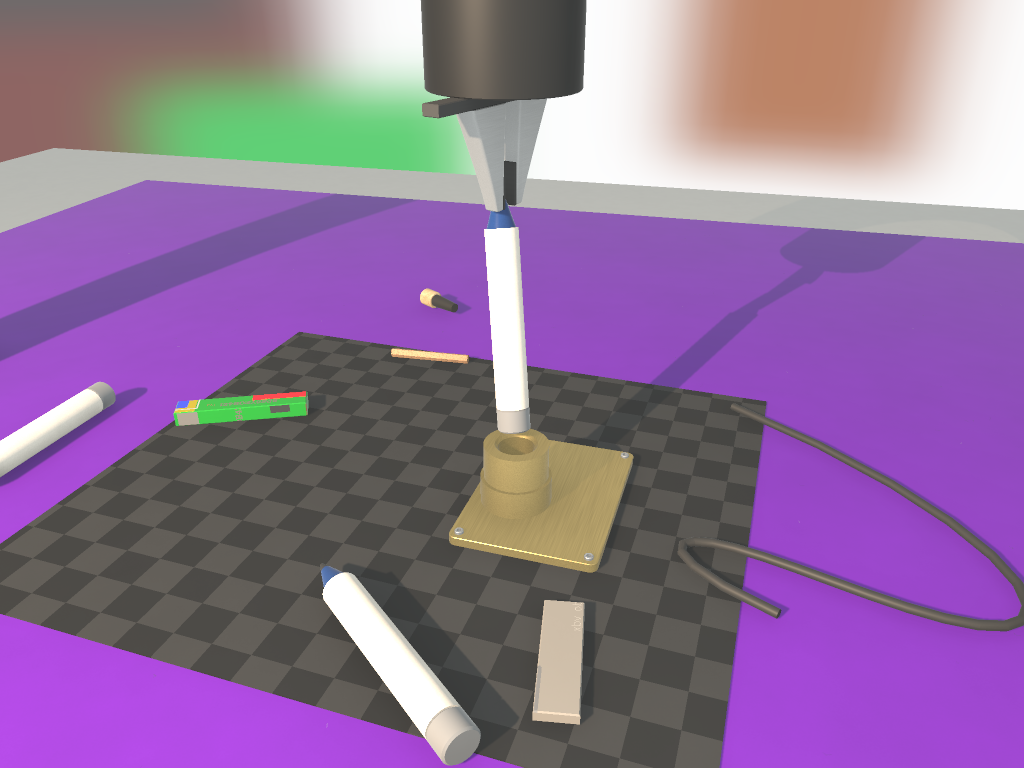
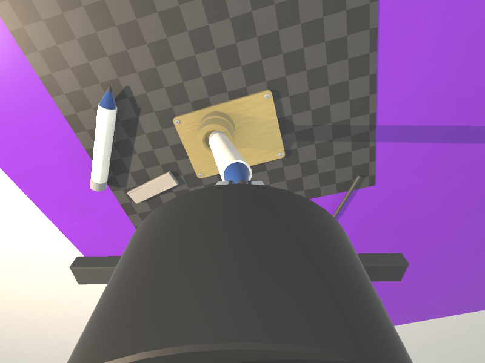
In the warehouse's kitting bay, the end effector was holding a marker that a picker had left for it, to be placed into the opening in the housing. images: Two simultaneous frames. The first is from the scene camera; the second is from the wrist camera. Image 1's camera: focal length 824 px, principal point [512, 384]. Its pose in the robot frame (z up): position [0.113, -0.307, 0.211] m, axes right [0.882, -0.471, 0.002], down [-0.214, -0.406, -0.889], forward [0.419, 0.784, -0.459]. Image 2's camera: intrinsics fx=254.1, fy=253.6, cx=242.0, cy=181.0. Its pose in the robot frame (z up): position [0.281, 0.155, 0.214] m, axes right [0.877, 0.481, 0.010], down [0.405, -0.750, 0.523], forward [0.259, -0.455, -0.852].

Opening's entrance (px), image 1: [516, 443]
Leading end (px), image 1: [514, 429]
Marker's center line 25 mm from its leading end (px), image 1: [511, 387]
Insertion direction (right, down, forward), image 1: [0.00, 0.89, 0.46]
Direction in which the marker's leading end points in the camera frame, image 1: [0.06, 0.98, 0.21]
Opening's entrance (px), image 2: [214, 141]
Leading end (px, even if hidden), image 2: [217, 139]
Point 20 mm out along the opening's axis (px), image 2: [212, 149]
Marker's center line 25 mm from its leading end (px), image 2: [220, 144]
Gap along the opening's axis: 6 mm
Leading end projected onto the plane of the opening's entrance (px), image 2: [218, 137]
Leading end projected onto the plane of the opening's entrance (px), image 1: [514, 438]
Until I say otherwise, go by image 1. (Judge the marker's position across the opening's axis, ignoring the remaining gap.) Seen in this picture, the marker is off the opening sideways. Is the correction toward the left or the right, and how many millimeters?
Toward the right, 1 mm
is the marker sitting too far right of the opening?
no
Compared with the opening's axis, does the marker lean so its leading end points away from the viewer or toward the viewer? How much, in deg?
15° toward
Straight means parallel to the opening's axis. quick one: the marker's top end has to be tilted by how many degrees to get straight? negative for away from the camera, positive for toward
+15°
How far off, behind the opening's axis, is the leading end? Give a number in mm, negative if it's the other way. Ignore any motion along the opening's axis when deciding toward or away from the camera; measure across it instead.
6
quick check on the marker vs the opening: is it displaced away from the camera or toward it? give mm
away from the camera, 6 mm
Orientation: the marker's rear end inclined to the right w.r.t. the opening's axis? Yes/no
No
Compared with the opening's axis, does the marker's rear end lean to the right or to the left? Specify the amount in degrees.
4° left
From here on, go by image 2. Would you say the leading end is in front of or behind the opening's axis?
In front
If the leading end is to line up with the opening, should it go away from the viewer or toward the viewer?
Away
